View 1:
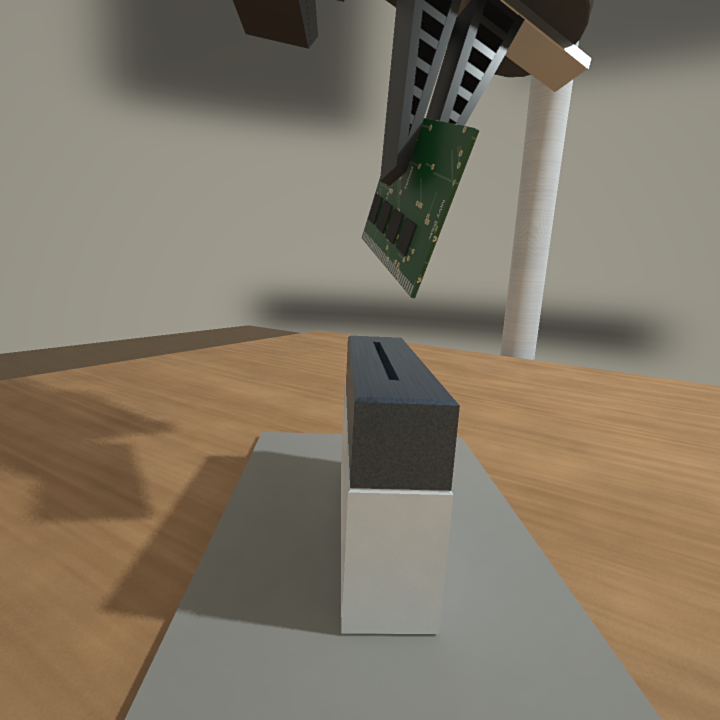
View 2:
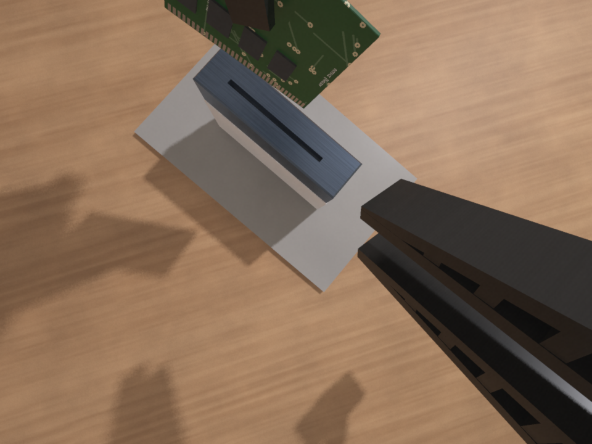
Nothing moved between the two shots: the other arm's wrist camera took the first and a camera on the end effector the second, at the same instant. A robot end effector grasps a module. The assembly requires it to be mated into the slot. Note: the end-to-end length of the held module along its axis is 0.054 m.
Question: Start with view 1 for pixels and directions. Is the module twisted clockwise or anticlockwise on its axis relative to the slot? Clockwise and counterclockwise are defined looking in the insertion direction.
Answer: Anticlockwise
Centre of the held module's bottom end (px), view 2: (242, 62)
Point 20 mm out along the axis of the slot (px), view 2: (274, 104)
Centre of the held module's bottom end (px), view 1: (383, 263)
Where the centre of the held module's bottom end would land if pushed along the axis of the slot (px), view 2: (250, 100)
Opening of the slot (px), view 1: (383, 357)
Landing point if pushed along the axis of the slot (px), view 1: (378, 348)
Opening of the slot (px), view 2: (275, 120)

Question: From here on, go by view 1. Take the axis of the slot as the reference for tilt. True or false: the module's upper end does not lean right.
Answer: false

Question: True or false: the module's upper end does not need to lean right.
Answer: true

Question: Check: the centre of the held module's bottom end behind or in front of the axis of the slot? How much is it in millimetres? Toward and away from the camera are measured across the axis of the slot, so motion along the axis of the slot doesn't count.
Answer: Behind, 18.6 mm

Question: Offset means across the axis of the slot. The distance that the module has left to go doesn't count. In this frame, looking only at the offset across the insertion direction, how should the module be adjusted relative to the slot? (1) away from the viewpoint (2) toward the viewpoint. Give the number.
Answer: 2
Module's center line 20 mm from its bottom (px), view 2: (253, 32)
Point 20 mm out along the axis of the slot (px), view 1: (386, 304)
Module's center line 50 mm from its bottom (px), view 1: (428, 132)
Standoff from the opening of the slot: 35.2 mm

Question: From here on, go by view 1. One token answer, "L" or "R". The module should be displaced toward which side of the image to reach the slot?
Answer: R

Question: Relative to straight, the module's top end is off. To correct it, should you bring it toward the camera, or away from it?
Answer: away

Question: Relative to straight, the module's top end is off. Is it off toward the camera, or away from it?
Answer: toward

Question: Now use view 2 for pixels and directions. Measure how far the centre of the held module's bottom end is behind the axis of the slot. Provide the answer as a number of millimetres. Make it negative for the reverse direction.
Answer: 13.9

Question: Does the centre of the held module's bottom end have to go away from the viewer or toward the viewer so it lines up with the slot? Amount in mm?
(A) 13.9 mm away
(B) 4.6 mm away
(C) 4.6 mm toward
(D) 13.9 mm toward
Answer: D

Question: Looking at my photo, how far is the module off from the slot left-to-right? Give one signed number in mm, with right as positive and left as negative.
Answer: -12.4 mm

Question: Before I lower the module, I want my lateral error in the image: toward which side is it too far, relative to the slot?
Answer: The left.
